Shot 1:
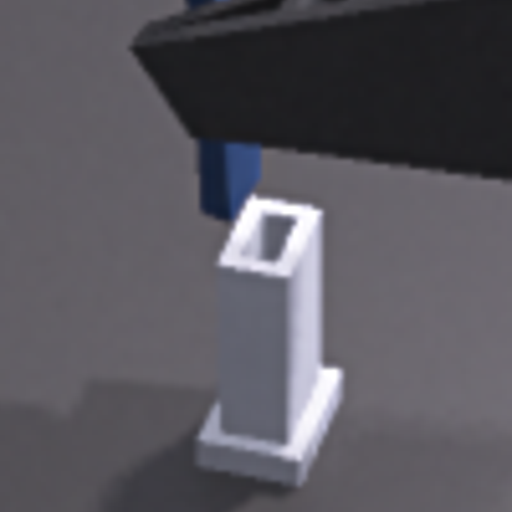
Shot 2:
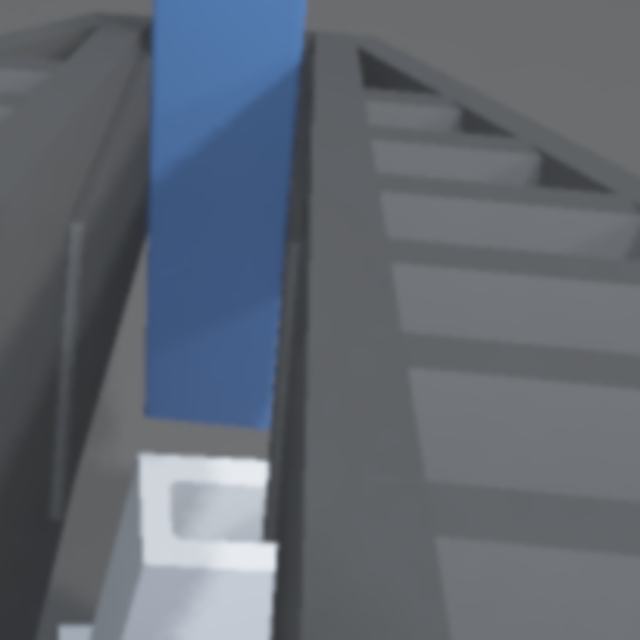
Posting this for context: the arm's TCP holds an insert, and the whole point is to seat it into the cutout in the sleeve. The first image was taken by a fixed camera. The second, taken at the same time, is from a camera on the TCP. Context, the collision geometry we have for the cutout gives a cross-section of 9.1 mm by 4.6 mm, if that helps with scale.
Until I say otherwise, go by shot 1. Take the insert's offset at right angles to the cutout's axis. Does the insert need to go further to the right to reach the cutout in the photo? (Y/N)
Y

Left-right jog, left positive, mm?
-4 mm

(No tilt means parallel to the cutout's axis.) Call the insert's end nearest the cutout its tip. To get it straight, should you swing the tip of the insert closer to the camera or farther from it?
closer

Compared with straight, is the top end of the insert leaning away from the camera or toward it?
Toward

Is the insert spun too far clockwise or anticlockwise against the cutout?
clockwise

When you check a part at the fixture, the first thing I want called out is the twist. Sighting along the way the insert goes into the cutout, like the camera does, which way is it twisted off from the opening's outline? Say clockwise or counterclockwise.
clockwise

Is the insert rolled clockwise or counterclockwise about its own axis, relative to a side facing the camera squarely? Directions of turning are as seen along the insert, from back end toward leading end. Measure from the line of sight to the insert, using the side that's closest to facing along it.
Clockwise
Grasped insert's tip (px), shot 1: (231, 194)
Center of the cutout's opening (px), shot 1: (269, 236)
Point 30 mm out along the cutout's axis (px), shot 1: (268, 21)
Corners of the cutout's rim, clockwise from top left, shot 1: (261, 210), (300, 217), (277, 263), (238, 256)
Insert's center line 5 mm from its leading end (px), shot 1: (229, 163)
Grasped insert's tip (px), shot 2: (209, 399)
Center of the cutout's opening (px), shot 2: (236, 513)
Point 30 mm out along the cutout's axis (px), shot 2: (334, 217)
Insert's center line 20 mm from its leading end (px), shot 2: (219, 197)
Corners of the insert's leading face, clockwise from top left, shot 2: (150, 370), (273, 381), (269, 430), (143, 417)
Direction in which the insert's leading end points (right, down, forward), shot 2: [-0.03, 0.77, 0.64]
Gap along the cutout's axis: 7 mm
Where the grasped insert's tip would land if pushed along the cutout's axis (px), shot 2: (189, 466)
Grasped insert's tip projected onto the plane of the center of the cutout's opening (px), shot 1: (232, 247)
